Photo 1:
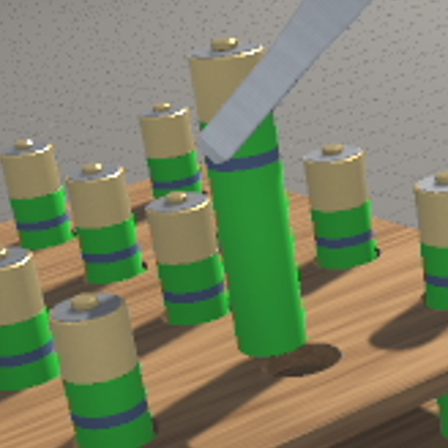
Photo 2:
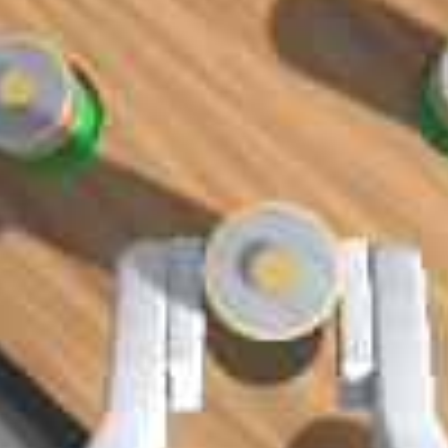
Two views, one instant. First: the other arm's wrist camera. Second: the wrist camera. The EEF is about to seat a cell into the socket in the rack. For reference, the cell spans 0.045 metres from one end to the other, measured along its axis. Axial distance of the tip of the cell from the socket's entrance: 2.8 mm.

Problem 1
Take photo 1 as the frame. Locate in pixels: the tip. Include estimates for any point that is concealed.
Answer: (272, 344)
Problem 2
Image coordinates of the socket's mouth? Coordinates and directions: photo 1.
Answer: (300, 359)
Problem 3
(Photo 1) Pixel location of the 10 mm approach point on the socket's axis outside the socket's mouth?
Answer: (290, 298)
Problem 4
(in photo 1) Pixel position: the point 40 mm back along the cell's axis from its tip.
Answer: (229, 78)
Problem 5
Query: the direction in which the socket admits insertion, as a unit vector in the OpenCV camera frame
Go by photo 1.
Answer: [0.12, 0.90, 0.42]
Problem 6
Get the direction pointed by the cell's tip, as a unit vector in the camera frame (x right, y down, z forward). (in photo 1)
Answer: [0.12, 0.91, 0.41]
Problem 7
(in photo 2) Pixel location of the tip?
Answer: (260, 286)
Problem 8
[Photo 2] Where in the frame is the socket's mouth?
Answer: (263, 325)
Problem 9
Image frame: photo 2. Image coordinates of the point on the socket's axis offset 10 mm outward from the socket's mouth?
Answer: (264, 324)
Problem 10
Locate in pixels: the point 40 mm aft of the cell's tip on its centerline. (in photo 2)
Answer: (271, 272)
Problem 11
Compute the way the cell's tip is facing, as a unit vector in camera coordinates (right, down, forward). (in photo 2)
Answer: [-0.03, 0.12, 0.99]
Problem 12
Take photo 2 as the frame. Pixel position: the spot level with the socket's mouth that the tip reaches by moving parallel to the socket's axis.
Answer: (260, 287)
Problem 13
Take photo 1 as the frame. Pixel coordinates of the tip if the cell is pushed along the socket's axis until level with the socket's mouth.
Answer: (275, 361)
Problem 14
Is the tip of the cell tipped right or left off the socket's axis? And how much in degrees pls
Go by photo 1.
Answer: 0°
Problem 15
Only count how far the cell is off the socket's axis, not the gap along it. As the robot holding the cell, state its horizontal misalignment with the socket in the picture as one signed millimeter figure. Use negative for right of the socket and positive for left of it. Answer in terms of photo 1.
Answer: +3.7 mm
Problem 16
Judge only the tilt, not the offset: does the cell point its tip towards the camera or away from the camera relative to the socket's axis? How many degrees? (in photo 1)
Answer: Towards, 1°
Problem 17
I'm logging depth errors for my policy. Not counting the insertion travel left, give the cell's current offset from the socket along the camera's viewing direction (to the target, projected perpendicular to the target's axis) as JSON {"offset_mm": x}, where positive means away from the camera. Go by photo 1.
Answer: {"offset_mm": 0.8}
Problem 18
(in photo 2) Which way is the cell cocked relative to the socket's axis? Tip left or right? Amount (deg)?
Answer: Left, 1°
